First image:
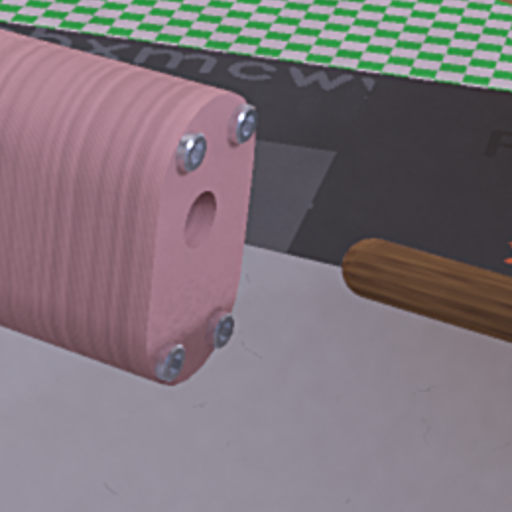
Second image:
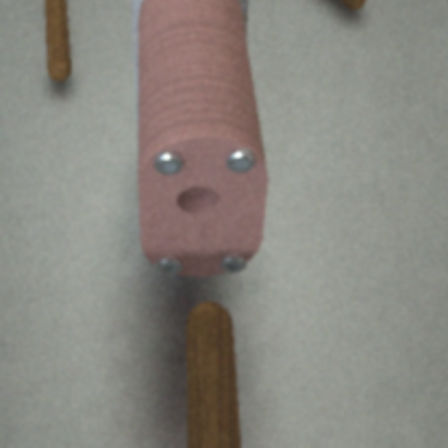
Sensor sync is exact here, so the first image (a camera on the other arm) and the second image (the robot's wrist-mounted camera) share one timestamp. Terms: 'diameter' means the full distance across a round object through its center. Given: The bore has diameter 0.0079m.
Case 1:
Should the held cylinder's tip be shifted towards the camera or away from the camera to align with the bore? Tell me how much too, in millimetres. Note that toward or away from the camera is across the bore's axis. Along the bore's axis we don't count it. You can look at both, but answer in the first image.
0 mm
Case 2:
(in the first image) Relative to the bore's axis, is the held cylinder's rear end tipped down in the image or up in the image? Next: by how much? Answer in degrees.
up, 1°
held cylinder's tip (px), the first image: [346, 260]
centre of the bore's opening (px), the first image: [200, 219]
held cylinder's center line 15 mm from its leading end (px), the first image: [456, 293]
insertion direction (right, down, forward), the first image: [-0.75, -0.30, 0.59]
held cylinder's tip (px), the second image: [209, 305]
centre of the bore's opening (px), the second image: [198, 200]
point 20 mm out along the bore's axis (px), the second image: [205, 302]
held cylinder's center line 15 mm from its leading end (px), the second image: [212, 400]
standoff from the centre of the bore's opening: 21 mm
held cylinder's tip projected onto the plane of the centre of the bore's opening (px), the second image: [201, 199]
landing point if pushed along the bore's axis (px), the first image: [202, 216]
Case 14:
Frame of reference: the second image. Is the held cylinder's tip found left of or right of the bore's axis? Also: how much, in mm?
right, 1 mm
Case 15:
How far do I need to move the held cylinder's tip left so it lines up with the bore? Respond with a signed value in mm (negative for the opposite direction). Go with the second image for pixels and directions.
1
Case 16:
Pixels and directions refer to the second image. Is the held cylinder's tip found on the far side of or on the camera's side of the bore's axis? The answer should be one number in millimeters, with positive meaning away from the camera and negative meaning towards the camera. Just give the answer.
0
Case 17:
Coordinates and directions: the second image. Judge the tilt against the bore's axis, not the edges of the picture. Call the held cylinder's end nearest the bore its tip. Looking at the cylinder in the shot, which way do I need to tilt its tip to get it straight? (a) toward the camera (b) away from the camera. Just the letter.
a
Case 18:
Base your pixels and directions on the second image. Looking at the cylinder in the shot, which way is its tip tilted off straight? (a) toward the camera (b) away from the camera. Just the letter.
b
